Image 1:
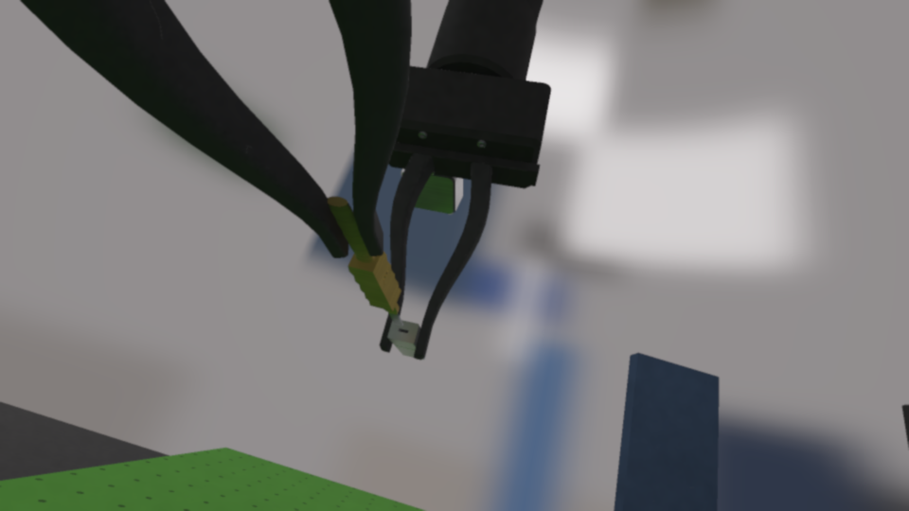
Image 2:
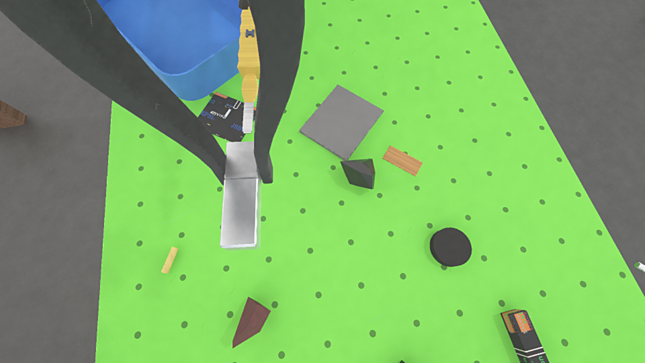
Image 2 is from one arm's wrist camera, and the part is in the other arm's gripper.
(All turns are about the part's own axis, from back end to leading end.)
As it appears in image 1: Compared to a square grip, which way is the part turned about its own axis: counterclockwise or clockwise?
Clockwise
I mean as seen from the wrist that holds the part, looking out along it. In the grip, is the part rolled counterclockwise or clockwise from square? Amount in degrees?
Clockwise, 21°
